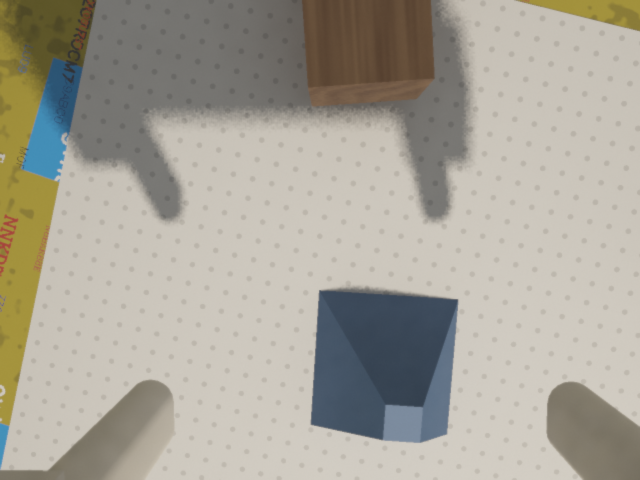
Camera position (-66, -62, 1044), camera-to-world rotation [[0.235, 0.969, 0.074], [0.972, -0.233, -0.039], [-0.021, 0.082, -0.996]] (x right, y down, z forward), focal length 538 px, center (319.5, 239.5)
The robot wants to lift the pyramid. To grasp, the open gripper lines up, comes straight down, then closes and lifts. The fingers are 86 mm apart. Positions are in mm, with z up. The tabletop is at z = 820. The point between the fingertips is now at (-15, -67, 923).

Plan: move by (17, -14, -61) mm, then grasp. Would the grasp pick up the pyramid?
Yes

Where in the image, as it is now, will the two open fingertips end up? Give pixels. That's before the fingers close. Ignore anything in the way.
(199, 398) and (446, 399)

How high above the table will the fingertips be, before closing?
42 mm
